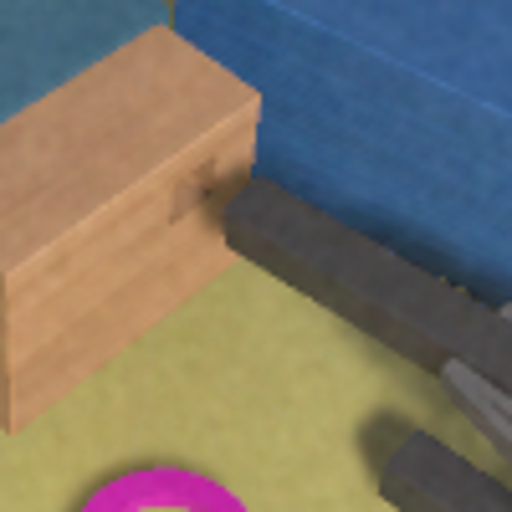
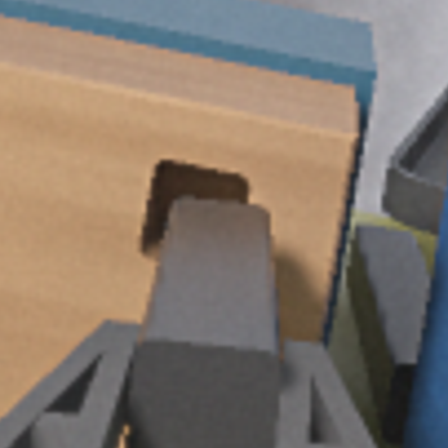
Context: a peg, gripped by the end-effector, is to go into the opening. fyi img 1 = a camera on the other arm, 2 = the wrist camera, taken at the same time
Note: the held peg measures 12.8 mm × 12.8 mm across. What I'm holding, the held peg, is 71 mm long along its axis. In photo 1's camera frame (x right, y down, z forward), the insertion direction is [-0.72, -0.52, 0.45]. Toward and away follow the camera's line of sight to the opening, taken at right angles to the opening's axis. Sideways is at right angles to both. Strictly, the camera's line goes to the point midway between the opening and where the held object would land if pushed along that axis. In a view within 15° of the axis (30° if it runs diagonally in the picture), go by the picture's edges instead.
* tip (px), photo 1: [243, 211]
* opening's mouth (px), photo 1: [193, 190]
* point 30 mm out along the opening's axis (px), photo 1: [300, 272]
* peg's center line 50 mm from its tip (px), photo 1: [441, 330]
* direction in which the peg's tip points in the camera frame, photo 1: [-0.75, -0.42, 0.52]
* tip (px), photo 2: [216, 254]
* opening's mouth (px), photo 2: [194, 216]
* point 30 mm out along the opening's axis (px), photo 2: [173, 293]
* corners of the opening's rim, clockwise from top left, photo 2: [155, 156], [252, 176], [234, 277], [136, 257]
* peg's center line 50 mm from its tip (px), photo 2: [207, 359]
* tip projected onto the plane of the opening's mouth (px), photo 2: [222, 228]
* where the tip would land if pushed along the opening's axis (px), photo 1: [206, 182]

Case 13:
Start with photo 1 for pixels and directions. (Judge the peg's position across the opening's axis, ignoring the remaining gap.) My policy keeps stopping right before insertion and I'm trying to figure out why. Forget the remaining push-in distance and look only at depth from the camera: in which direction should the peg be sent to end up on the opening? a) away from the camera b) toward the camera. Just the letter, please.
b

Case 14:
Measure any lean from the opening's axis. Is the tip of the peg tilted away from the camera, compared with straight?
Yes

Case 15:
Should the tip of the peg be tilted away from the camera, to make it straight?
No

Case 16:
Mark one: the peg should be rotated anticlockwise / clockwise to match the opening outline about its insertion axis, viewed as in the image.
clockwise

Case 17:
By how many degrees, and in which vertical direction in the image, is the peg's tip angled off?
5° down

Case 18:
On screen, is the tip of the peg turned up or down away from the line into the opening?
down
